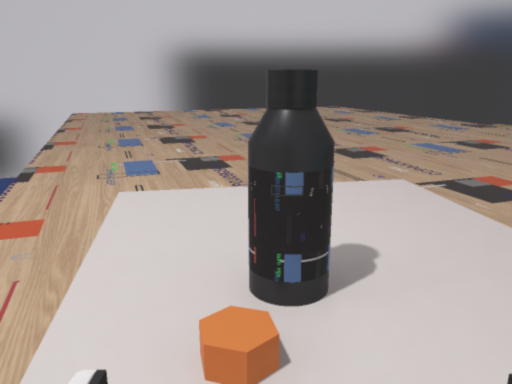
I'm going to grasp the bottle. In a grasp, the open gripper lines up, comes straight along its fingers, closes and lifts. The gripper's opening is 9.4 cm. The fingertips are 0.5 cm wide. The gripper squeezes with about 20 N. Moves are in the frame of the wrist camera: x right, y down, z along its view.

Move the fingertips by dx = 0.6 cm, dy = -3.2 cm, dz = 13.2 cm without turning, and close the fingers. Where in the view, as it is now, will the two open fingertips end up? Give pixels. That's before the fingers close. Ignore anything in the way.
(202, 215) and (375, 215)

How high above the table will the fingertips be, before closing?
5.1 cm

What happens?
It slips out as the fingers close.
